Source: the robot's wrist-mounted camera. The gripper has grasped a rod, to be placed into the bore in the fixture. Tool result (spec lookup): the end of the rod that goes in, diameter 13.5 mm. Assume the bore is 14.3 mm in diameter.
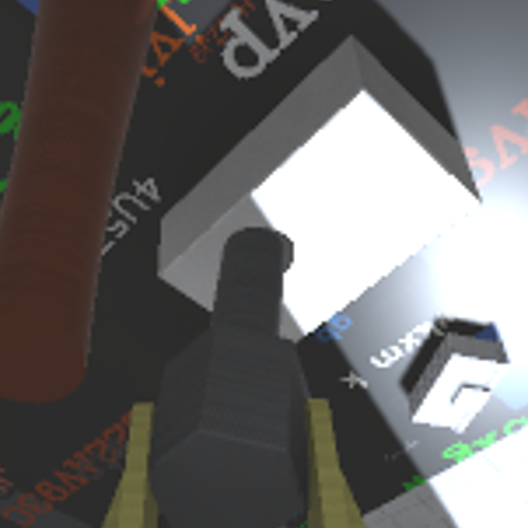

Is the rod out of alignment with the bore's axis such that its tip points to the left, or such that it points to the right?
Right
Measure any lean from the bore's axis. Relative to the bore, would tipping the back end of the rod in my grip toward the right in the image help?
Yes
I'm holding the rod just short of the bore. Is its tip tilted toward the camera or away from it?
Away from the camera.
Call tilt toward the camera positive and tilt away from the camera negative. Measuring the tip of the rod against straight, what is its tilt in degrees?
-7°
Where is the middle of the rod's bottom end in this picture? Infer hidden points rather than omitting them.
(254, 252)
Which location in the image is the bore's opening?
(263, 254)
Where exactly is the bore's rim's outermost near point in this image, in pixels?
(261, 227)
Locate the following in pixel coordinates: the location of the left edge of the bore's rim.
(230, 257)
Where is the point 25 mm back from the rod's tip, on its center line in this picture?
(246, 317)
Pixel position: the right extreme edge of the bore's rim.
(295, 252)
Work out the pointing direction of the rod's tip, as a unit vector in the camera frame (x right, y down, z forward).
[0.09, -0.65, 0.75]
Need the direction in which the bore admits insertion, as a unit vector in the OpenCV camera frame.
[0.00, -0.74, 0.67]
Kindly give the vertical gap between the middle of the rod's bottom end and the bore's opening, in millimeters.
1.0
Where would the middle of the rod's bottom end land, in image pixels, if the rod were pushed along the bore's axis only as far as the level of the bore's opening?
(253, 249)
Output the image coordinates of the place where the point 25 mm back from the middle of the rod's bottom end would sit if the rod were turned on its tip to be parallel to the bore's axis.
(258, 330)
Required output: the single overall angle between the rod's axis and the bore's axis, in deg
9
